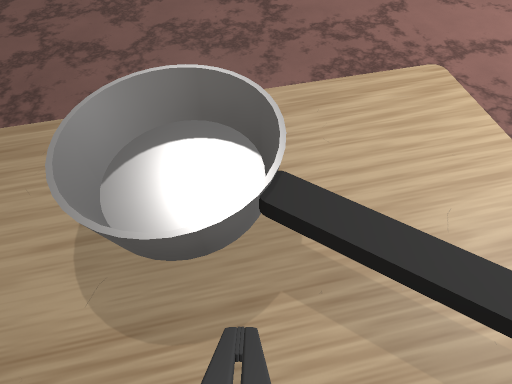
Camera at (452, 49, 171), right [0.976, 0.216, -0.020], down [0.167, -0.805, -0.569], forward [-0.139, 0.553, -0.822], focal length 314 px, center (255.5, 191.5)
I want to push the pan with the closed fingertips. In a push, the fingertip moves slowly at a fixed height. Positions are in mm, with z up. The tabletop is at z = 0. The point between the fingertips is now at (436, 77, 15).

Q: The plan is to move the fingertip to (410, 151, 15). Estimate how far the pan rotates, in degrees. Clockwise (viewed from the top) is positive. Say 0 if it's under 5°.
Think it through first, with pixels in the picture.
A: The push goes from (241, 330) to (228, 191).
In the picture, it goes mostly up.
The center of mass is at (193, 171).
The push's line passes right of the center of mass.
Pushing up, right of the center of mass, turns it counterclockwise.
Answer: -10

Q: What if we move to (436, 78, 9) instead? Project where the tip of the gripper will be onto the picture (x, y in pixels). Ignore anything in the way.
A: (242, 329)
